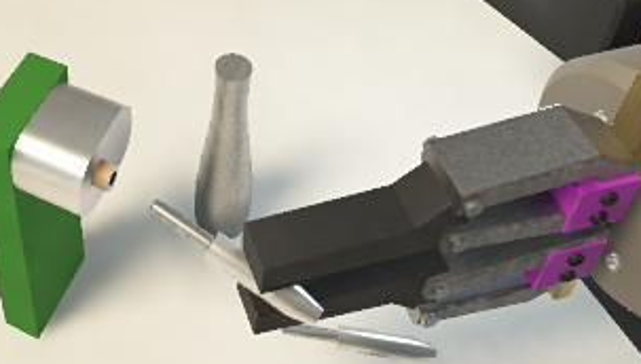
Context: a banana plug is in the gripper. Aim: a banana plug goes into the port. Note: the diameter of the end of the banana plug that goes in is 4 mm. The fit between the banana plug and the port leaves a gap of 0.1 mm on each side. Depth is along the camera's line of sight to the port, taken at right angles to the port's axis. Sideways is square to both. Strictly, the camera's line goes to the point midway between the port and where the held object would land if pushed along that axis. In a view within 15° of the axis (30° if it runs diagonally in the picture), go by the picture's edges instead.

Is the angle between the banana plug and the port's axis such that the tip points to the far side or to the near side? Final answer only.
near side

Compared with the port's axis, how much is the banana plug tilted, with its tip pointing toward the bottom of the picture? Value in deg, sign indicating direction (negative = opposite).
-11.3

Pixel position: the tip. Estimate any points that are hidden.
(152, 204)

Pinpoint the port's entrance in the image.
(112, 178)

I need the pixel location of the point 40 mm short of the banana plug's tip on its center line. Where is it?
(288, 297)

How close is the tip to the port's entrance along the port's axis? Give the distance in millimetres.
13 mm

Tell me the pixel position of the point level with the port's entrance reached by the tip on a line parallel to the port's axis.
(109, 186)

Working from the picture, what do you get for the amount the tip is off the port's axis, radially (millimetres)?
2 mm
